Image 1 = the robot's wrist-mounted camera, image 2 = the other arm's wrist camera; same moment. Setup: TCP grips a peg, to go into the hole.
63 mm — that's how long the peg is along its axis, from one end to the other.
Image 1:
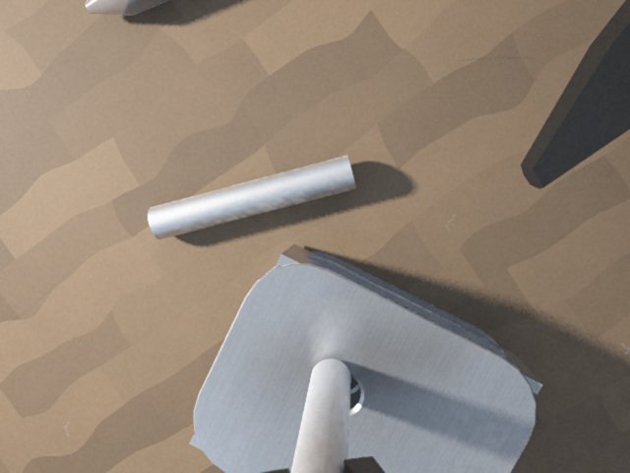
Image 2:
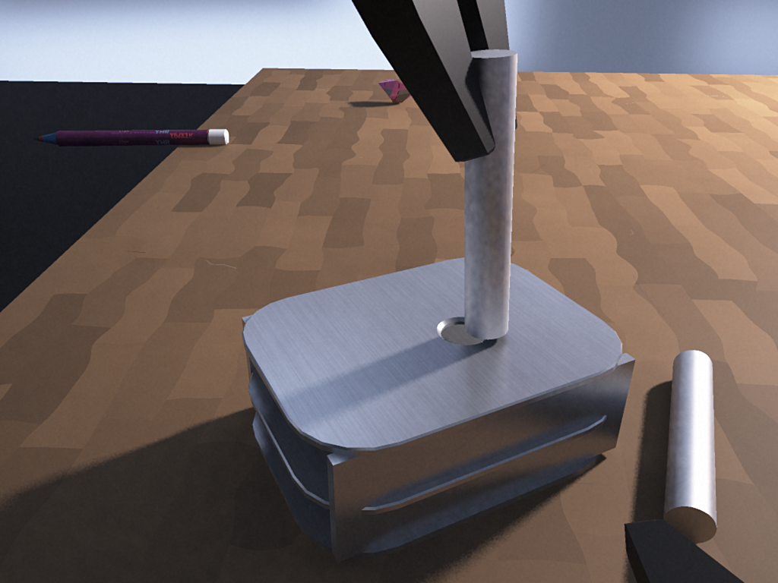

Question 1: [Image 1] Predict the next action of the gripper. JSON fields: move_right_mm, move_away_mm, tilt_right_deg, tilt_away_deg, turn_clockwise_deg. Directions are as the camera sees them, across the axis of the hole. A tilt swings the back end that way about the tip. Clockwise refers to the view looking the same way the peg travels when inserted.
{"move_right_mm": 3.0, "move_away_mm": 4.5, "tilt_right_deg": -1, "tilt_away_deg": -4, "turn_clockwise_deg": 0}

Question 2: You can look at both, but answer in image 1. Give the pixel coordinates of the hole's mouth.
(340,394)

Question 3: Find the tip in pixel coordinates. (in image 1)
(331,377)

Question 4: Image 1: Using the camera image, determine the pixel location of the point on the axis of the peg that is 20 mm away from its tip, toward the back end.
(326,412)

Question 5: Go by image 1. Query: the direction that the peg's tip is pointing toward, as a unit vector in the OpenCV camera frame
[0.07, -0.16, 0.99]

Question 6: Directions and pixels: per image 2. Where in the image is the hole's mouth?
(463,330)

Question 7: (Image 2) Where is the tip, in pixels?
(486,328)

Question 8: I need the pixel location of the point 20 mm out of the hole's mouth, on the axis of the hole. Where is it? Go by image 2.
(468,256)

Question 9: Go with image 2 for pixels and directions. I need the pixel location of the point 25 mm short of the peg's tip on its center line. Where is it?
(487,232)

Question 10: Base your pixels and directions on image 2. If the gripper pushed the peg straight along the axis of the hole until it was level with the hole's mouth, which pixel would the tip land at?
(485,332)

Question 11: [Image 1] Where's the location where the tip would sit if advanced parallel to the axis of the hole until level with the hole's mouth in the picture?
(331,375)

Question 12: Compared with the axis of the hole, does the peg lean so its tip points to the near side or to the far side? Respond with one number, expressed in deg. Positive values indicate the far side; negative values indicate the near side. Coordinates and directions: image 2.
-1
